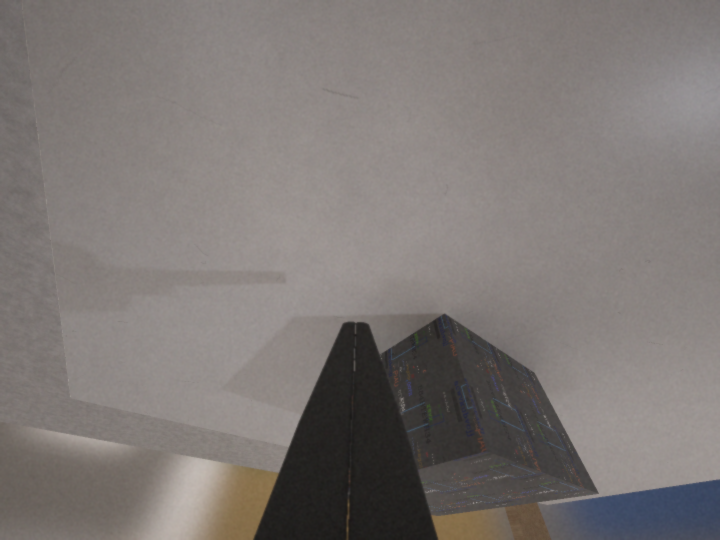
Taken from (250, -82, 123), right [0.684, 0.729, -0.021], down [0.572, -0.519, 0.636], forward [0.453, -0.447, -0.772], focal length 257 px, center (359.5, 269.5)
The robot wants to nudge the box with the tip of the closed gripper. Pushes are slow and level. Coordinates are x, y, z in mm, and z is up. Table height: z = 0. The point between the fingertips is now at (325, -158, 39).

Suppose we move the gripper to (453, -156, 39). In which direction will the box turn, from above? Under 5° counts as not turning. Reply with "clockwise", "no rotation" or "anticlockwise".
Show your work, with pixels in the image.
The push goes from (355, 326) to (477, 407).
In the image, it goes mostly right.
The center of mass is at (440, 427).
The push's line passes above the center of mass.
Pushing right, above the center of mass, turns it clockwise.
Answer: clockwise

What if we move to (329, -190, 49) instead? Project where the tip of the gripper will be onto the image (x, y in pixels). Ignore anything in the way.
(318, 369)

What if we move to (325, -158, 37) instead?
(355, 323)

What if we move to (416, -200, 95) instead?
(408, 507)

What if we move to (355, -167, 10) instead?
(378, 318)

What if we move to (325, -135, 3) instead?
(386, 260)

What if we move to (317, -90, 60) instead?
(489, 278)

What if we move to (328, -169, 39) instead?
(345, 337)
